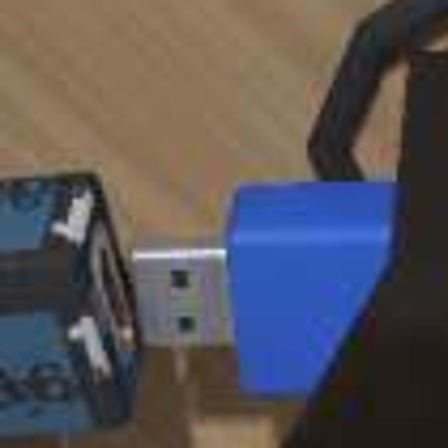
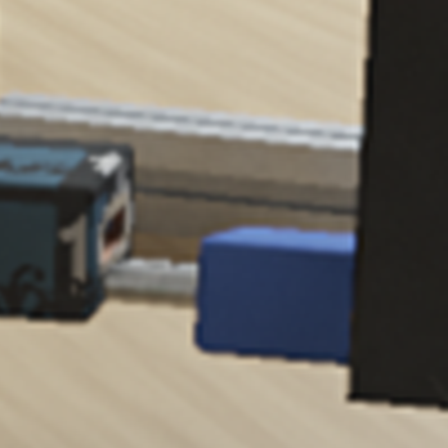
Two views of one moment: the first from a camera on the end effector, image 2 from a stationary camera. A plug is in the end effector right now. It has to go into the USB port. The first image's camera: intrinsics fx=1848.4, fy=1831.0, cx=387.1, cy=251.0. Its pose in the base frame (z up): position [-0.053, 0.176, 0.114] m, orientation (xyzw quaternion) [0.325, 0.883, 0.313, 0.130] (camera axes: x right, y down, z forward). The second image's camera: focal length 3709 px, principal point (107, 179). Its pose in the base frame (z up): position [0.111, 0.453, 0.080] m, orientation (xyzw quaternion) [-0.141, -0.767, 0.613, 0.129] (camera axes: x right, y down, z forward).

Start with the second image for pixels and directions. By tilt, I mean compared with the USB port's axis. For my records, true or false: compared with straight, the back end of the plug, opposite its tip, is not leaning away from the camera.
True

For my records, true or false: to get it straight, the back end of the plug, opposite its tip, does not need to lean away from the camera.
False

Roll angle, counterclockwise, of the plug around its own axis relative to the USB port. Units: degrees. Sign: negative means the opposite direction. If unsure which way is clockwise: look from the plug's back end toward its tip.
-9

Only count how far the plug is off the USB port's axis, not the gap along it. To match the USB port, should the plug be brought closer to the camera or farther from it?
Farther

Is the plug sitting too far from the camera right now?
No

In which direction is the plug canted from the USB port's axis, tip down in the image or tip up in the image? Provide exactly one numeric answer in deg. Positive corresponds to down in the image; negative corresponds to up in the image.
-1

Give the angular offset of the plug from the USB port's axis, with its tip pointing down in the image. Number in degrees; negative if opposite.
-1
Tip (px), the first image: (137, 293)
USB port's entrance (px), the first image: (114, 300)
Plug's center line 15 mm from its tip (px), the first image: (355, 288)
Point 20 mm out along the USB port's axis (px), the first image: (411, 274)
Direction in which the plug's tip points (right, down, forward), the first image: [-1.00, 0.03, 0.06]
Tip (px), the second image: (117, 280)
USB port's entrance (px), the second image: (113, 232)
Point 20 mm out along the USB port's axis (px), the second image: (403, 253)
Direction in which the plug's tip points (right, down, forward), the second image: [-0.96, -0.07, 0.26]
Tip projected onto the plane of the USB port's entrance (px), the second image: (106, 280)
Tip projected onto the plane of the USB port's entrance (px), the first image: (126, 294)
